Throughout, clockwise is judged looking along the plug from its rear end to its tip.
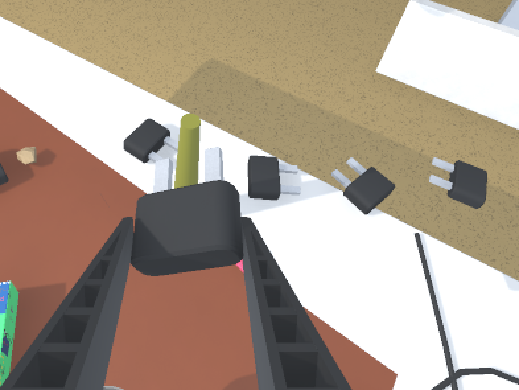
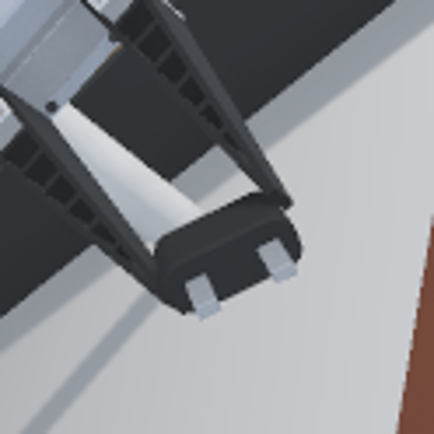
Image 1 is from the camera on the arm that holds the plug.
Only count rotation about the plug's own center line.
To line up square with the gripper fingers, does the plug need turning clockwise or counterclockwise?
clockwise
